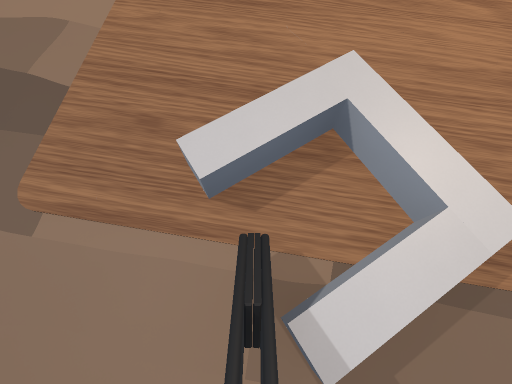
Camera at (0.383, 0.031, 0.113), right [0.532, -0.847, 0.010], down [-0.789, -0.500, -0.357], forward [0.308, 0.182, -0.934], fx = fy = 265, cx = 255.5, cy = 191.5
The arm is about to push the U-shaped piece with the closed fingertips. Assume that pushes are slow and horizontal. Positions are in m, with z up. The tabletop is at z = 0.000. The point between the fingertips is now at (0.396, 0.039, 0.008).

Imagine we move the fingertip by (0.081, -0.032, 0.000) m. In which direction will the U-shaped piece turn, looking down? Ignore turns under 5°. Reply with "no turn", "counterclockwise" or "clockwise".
no turn

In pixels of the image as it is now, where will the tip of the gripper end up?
(407, 139)

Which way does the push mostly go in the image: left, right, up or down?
right

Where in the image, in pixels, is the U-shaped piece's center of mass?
(351, 180)

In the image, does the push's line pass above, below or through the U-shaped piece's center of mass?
Through it

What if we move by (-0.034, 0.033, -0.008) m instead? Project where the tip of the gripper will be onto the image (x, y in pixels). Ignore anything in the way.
(137, 284)

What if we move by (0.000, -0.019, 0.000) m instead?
(295, 279)

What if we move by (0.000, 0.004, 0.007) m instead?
(245, 244)
